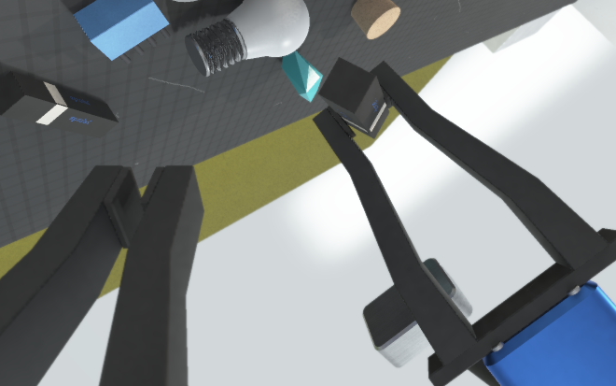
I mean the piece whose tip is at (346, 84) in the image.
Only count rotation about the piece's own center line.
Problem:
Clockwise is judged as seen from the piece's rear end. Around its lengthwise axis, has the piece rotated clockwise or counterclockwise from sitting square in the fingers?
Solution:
Clockwise
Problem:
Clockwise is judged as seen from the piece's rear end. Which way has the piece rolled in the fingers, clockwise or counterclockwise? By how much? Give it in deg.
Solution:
Clockwise, 22 degrees
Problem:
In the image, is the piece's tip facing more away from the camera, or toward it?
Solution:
Toward
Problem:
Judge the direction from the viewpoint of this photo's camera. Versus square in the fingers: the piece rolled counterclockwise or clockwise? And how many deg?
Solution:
Counterclockwise, 22 degrees
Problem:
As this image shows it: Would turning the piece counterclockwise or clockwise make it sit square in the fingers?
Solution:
Clockwise
